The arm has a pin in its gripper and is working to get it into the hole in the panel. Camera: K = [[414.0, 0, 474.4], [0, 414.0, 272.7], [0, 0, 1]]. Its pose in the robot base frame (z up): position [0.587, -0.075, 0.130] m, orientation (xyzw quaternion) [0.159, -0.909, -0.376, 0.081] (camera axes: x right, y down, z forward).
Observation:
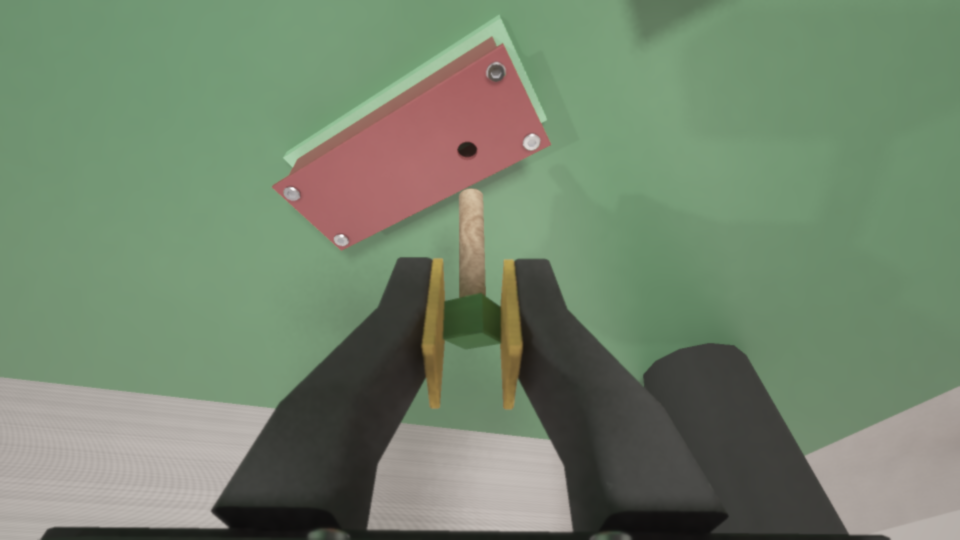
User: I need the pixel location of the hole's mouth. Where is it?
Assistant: (467, 151)
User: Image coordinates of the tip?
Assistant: (471, 194)
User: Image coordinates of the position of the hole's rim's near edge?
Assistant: (467, 141)
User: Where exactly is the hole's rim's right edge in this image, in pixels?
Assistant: (477, 150)
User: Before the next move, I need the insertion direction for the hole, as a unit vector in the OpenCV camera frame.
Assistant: [-0.03, -0.71, 0.70]
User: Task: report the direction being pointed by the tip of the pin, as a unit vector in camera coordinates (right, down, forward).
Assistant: [-0.02, -0.90, 0.43]
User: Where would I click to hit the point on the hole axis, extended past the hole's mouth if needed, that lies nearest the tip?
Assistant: (469, 204)
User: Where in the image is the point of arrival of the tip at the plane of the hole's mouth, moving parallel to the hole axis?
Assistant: (469, 142)
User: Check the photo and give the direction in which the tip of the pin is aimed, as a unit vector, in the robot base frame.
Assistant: [0.10, -0.31, -0.94]
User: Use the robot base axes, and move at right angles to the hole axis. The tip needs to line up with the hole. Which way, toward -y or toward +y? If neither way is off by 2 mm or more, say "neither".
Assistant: +y
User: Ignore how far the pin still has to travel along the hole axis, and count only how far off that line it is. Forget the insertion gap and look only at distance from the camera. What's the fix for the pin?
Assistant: Move it away from the camera.
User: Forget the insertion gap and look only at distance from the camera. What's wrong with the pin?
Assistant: Too close to the camera.
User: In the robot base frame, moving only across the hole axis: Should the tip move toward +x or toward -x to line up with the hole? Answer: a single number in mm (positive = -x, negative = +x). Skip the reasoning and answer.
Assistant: 0.6
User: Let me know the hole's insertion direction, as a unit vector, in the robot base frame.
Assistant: [0.00, 0.00, -1.00]
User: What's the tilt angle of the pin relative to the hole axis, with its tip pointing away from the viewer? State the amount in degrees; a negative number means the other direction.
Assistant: -19.1
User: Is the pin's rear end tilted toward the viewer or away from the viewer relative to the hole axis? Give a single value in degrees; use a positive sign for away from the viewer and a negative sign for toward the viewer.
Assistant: 19.1
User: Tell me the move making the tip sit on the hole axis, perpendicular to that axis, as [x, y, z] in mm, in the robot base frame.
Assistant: [-0.6, 3.4, 0.0]
